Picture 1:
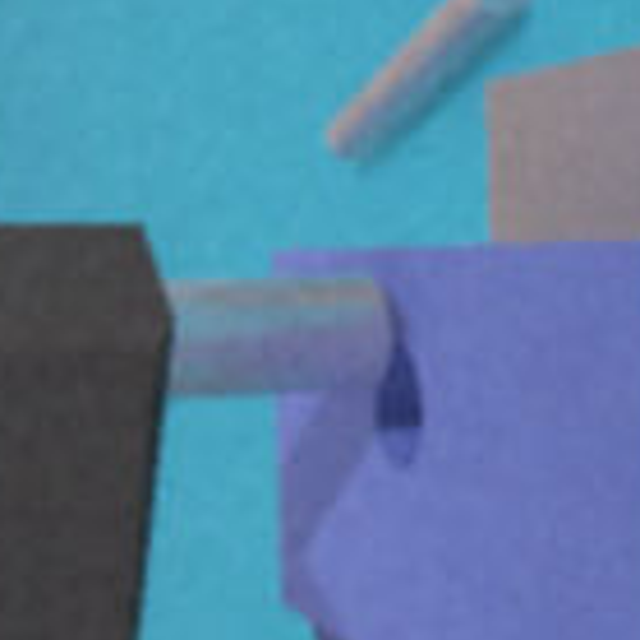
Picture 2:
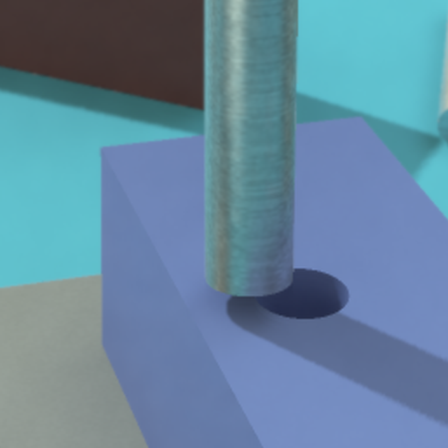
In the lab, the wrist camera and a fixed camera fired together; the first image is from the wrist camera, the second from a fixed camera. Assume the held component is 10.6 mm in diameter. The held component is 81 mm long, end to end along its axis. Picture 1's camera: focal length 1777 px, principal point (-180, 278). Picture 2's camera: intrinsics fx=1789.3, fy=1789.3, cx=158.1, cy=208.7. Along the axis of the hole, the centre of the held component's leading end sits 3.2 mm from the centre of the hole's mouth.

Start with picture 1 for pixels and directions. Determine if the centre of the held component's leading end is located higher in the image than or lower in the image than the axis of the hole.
higher

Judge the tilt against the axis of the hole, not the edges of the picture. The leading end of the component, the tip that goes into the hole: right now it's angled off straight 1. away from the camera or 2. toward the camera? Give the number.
1

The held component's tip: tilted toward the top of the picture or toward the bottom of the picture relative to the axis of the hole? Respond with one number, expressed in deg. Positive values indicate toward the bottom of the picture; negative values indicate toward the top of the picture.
-1

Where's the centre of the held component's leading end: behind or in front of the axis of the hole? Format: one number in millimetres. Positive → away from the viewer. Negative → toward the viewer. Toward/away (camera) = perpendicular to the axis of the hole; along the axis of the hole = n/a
-0.7

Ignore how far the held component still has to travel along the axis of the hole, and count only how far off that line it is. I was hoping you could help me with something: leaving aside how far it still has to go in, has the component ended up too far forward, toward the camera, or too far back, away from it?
forward
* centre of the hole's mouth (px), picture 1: (397, 406)
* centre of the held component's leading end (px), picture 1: (362, 332)
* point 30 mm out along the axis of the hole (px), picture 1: (71, 416)
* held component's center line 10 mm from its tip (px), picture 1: (258, 336)
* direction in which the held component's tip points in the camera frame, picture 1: [0.99, -0.04, 0.16]
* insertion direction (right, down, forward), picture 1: [1.00, -0.03, 0.05]
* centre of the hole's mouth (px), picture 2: (301, 293)
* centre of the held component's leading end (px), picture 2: (249, 277)
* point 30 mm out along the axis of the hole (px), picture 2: (313, 70)
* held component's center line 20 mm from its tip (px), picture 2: (250, 122)
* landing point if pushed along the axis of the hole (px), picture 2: (248, 299)
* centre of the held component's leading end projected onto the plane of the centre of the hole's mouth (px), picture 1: (396, 331)

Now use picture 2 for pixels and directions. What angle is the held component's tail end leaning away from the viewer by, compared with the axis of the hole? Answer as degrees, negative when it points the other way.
6

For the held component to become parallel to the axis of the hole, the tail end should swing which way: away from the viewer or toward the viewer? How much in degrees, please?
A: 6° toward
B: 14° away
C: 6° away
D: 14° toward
A
